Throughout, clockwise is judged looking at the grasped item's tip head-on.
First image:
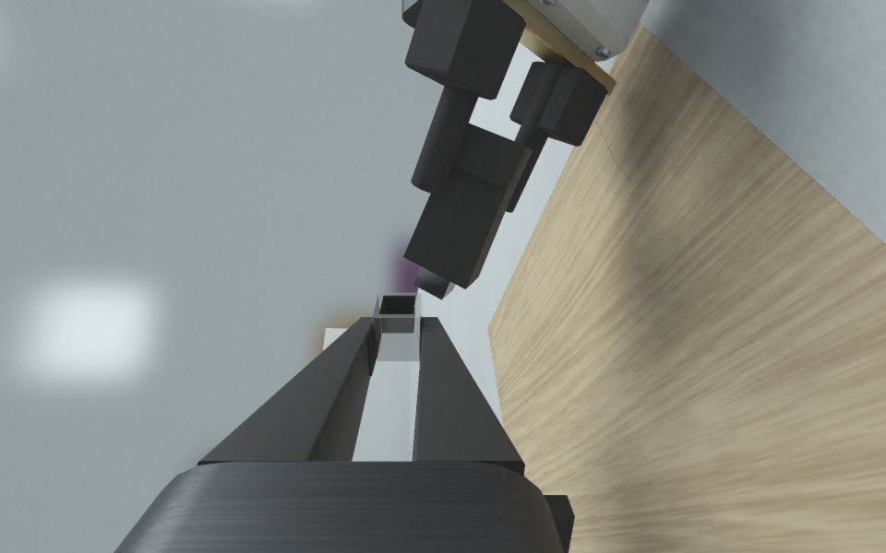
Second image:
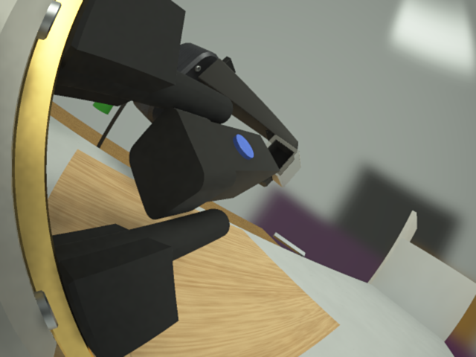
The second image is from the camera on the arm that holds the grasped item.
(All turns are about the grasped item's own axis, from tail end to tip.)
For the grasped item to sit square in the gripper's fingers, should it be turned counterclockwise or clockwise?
counterclockwise
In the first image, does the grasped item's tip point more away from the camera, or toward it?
away
